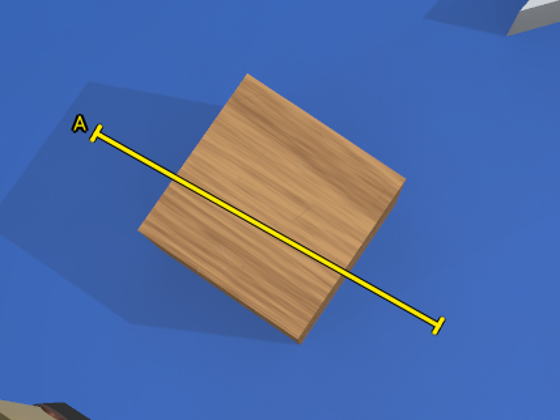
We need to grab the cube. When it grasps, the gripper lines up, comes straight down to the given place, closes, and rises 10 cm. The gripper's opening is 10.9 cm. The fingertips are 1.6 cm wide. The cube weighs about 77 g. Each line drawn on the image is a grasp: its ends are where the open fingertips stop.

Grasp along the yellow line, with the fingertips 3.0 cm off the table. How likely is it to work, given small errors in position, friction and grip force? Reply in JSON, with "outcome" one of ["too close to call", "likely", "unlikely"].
{"outcome": "likely"}
